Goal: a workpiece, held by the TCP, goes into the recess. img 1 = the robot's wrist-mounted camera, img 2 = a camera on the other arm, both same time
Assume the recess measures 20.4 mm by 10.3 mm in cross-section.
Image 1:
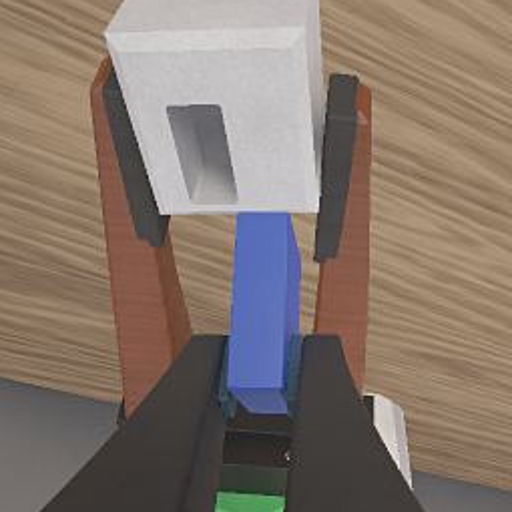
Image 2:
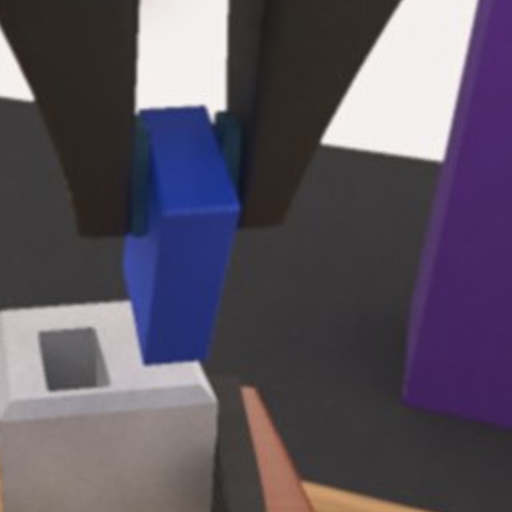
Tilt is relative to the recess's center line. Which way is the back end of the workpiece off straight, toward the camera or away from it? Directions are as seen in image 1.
Away from the camera, by 25°.
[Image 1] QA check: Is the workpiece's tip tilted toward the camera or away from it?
The tip is tilted 25° toward the camera.
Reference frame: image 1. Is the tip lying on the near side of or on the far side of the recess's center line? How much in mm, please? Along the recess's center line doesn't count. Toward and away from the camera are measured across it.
4 mm to the far side
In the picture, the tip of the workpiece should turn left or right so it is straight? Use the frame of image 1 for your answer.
right
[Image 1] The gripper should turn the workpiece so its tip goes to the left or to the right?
So the tip goes to the right.
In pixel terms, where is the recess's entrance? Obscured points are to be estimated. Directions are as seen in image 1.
(204, 158)
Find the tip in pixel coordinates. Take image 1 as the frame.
(271, 237)
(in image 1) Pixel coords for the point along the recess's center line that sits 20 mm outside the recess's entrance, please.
(185, 220)
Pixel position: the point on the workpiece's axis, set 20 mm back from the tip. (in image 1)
(266, 335)
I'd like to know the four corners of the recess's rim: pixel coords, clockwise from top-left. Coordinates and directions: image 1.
(164, 105), (220, 104), (239, 204), (190, 204)
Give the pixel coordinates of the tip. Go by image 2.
(162, 312)
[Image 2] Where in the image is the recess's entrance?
(72, 357)
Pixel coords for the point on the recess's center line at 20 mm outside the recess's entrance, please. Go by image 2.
(69, 246)
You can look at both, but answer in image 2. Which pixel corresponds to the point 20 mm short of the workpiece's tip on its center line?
(176, 223)
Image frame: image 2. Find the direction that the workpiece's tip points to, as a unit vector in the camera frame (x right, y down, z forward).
[-0.04, 0.66, 0.75]
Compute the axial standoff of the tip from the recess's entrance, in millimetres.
12
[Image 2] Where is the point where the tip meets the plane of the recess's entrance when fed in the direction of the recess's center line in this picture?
(161, 380)
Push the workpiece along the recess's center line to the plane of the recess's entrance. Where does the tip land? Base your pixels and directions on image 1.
(277, 200)
